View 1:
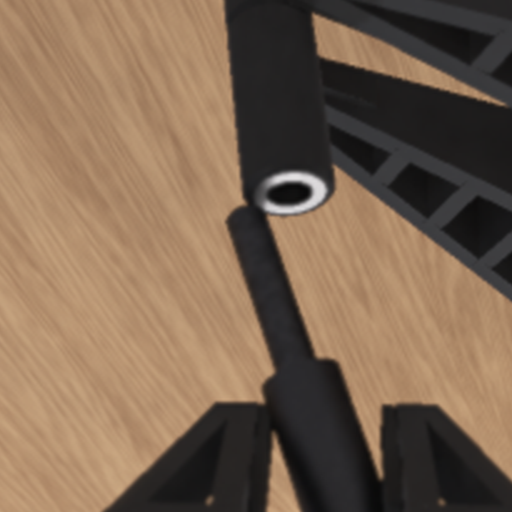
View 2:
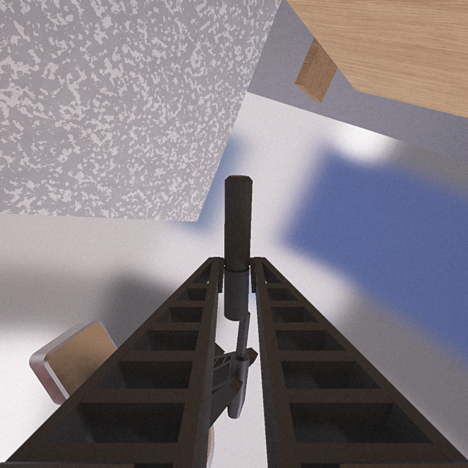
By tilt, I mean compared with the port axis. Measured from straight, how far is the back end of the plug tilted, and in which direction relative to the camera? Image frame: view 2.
10°, toward the camera

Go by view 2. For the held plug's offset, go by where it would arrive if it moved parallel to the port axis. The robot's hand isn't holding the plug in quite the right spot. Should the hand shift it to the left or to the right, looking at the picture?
It should shift it to the left.

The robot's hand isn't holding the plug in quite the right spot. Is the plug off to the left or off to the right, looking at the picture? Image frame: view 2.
It's off to the right.

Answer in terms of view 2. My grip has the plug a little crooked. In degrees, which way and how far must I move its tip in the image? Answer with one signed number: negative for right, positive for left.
5°

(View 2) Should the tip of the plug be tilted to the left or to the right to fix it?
The tip should be tilted to the left.

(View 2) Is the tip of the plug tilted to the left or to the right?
The tip is tilted to the right.

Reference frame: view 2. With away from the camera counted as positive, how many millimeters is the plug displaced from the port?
3 mm

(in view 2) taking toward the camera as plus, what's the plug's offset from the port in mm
-3 mm

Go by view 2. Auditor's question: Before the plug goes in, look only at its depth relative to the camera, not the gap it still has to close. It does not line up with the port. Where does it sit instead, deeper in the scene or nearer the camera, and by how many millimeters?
Deeper in the scene, 3 mm
